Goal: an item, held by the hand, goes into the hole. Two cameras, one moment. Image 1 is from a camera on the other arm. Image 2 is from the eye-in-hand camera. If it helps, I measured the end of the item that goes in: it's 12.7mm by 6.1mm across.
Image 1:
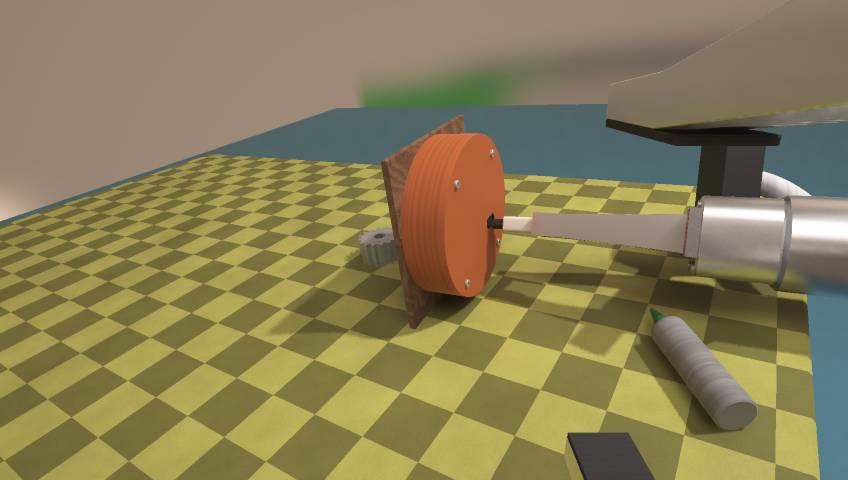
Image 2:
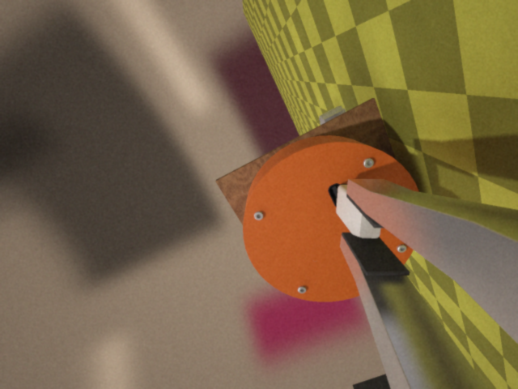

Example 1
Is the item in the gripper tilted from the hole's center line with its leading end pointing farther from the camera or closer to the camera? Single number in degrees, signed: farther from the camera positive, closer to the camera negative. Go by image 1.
-5
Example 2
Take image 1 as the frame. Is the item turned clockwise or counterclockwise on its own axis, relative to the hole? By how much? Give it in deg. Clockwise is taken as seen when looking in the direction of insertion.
Clockwise, 28 deg
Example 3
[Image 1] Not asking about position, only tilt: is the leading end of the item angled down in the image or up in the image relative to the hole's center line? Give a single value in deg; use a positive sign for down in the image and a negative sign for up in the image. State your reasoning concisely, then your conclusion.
Leading end at (493, 223)
20 mm back along its center line: (524, 225)
If it were straight, that would be at (523, 226)
The difference has a component of 1.0 px up in the image
At about 1.56 px/mm, that's 1.0 / 1.56 = 0.6 mm
Its rear end leans asin(0.6 / 20) = 2° that way, so its leading end points down in the image
So: +2
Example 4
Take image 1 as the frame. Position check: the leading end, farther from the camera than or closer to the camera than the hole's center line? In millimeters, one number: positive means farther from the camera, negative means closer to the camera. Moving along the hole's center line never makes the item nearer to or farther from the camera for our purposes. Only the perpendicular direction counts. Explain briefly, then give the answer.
Image 1: leading end at (493, 223), hole at (490, 220)
Image 2: leading end at (342, 195), hole at (337, 195)
Let g be the gap along the axis, d the offset away from image 1's camera, and s the offset downward in image 1
s ≈ 1.8 mm
In image 1 it looks 2.1 mm out along the axis: 0.94 g + 0.34 d = 2.1
In image 2 it looks 1.3 mm out along the axis: 0.45 g - 0.7 d + 0.56 s = 1.3
Solving: g = 1.9 mm, d = 0.8 mm
So: +0.8
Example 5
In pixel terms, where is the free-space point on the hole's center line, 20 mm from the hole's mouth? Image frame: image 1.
(520, 223)
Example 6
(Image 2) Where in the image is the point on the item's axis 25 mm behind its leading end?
(359, 211)
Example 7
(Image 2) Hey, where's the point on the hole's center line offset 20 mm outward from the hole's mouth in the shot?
(350, 211)
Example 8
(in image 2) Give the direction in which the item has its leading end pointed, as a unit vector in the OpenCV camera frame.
[0.04, -0.25, 0.97]
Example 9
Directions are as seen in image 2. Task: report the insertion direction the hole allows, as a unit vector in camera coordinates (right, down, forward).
[0.00, -0.33, 0.94]
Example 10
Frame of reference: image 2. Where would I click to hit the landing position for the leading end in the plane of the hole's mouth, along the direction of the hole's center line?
(341, 194)
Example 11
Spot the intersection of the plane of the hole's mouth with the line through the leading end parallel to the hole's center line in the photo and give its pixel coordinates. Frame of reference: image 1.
(490, 223)
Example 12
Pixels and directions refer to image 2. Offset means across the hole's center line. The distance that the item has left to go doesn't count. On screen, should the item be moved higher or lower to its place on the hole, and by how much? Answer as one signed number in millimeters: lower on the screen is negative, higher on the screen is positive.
-0.9 mm
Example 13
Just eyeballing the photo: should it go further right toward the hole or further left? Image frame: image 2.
It should go further left.
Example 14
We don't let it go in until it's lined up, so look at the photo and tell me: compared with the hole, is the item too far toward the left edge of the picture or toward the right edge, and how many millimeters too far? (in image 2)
Toward the right edge, 1.8 mm
